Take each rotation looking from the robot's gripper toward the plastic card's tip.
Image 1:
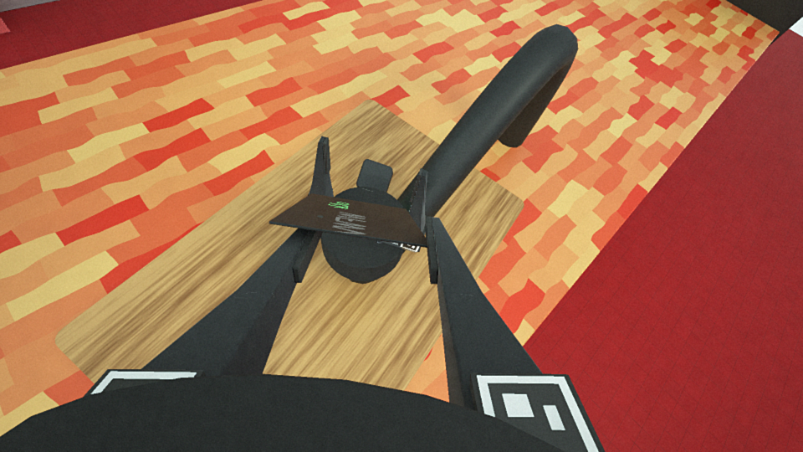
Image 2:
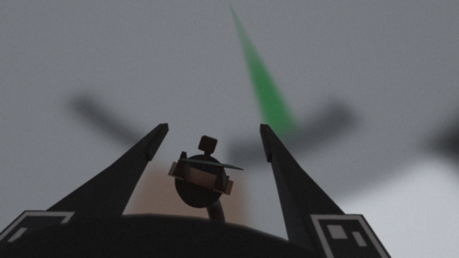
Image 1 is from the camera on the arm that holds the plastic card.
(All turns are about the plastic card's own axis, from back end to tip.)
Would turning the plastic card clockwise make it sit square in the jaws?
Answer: No
